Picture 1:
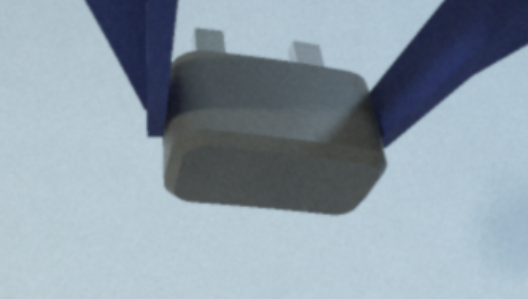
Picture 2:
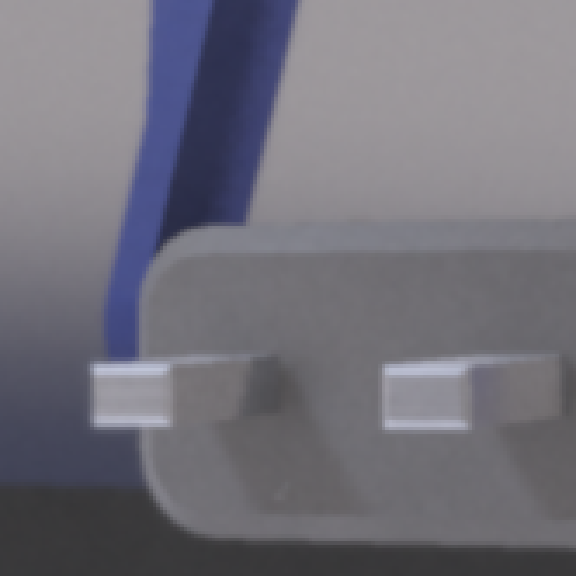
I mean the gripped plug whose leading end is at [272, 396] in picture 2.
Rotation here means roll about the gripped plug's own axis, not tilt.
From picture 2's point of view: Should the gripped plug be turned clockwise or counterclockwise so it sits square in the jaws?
clockwise
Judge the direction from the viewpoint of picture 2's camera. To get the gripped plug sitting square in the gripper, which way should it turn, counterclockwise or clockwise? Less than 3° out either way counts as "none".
clockwise
